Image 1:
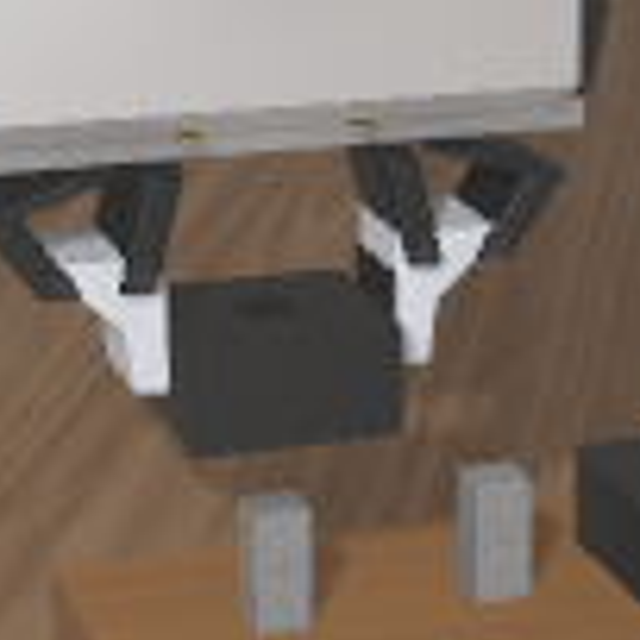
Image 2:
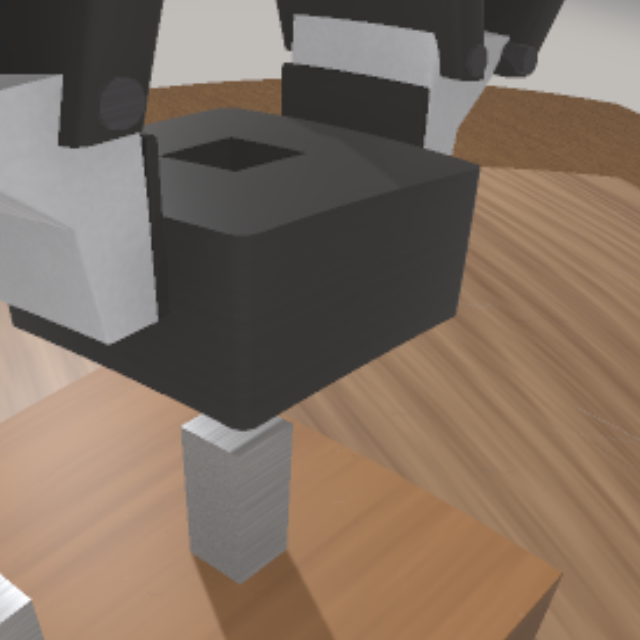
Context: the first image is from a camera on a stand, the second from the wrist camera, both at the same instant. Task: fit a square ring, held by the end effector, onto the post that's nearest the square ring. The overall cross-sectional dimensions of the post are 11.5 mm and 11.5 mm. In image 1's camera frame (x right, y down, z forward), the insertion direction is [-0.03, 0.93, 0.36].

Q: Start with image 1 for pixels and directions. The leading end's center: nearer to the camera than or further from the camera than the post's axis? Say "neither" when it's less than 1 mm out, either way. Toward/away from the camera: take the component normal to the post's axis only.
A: neither
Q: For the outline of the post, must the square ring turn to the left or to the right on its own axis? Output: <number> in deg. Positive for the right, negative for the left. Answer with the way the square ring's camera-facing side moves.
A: 0
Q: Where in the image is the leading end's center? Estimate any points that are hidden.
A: (270, 412)
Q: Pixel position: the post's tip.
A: (273, 502)
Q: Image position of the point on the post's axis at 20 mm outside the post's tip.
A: (270, 408)
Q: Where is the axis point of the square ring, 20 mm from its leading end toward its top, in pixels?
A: (268, 315)
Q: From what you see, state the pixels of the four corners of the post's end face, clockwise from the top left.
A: (237, 496), (292, 489), (309, 508), (253, 516)
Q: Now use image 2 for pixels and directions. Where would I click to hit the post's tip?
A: (236, 424)
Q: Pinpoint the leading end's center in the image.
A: (235, 307)
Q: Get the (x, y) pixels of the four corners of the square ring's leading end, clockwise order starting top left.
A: (6, 325), (229, 230), (462, 314), (244, 437)
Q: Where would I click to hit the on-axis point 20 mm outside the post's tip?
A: (235, 303)
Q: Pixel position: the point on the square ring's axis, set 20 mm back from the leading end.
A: (233, 165)
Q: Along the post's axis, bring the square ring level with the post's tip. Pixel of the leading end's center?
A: (236, 424)
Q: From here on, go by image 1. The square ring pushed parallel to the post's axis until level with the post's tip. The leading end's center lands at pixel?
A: (273, 502)
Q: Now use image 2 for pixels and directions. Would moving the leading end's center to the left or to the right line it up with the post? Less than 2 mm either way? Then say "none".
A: none
